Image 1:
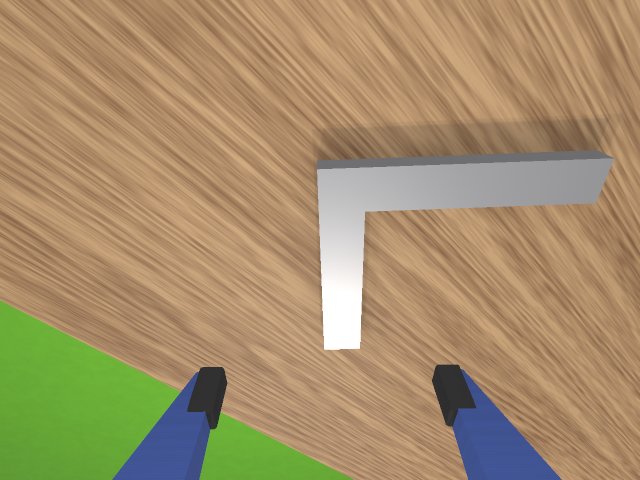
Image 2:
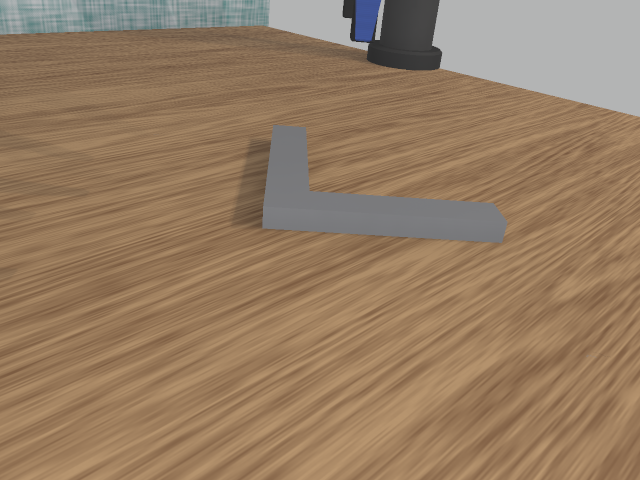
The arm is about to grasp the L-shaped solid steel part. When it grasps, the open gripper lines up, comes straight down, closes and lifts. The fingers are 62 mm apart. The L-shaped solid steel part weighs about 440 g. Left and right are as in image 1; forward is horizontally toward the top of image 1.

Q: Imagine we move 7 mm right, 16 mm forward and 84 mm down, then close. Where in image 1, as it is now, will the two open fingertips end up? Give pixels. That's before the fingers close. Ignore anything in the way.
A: (272, 201) and (402, 201)

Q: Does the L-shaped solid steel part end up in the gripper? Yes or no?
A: No
